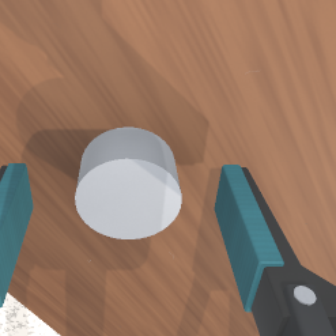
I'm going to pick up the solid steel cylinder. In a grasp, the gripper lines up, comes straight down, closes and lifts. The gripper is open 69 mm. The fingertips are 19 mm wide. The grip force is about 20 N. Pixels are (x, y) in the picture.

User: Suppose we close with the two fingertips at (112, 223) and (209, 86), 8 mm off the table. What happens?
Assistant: It's held firmly, and lifts cleanly.
